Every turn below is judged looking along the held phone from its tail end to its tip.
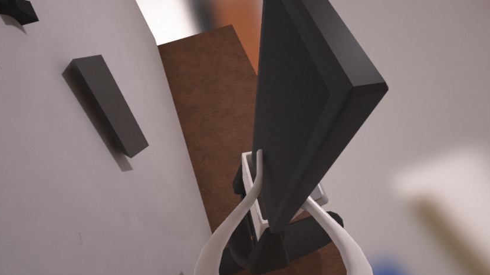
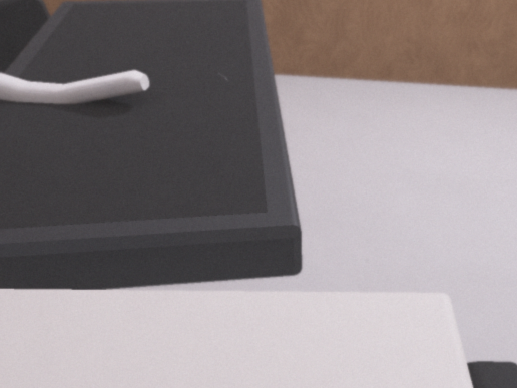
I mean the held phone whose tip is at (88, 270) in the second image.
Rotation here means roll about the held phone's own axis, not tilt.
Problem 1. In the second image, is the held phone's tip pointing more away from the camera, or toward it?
toward
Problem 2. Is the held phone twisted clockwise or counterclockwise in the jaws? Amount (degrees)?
counterclockwise, 13°
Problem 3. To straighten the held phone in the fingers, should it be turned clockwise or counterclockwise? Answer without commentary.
clockwise
